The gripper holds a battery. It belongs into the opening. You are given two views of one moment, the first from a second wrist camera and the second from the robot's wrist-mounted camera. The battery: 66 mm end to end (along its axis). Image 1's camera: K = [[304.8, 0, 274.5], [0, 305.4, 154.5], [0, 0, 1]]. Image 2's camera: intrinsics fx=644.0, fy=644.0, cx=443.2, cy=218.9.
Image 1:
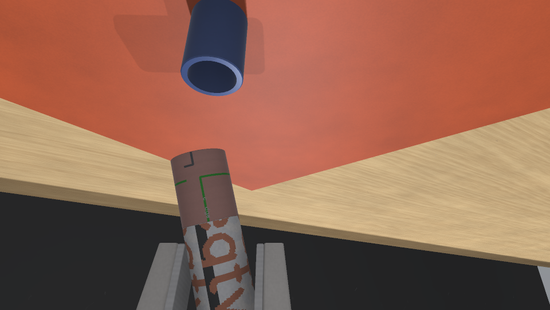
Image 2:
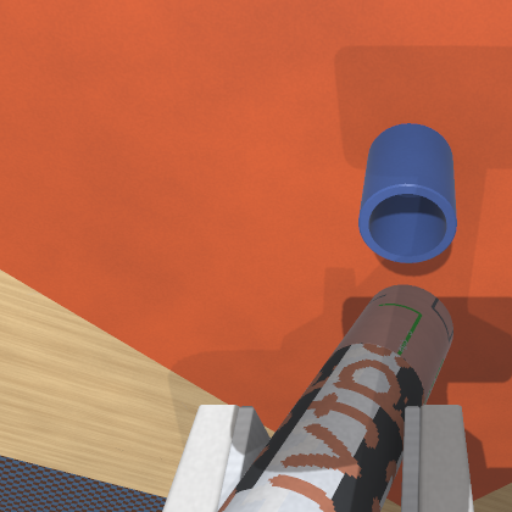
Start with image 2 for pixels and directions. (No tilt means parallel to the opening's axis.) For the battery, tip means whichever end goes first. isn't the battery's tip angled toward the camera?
no
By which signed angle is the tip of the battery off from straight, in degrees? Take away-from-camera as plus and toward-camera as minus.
+14.5°
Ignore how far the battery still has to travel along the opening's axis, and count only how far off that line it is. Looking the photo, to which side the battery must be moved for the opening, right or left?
Left
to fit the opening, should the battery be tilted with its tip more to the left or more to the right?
left
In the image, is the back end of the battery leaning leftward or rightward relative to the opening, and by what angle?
Leftward, 15.2°
